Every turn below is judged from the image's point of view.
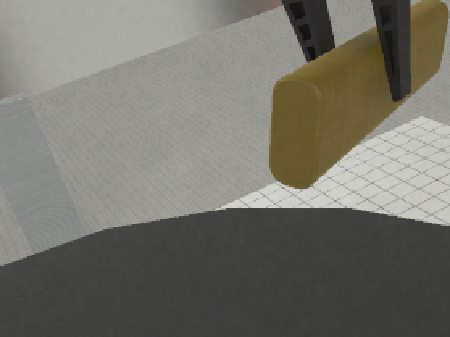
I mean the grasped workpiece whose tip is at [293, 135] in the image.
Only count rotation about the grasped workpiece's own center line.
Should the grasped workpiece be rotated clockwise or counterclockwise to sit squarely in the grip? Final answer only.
counterclockwise
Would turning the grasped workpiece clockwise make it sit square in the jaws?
no
